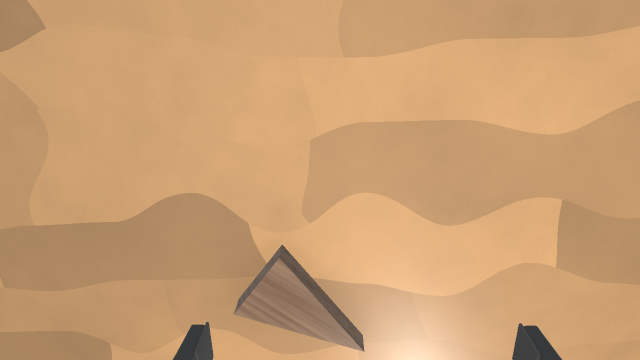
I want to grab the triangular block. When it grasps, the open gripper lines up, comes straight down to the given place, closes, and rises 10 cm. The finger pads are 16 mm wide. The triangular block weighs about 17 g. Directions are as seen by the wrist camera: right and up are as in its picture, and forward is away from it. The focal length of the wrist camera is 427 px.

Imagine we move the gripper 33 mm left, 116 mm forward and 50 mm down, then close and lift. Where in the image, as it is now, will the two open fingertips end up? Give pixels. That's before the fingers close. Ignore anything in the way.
(206, 350) and (377, 351)

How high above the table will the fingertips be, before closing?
10 mm

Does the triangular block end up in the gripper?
Yes
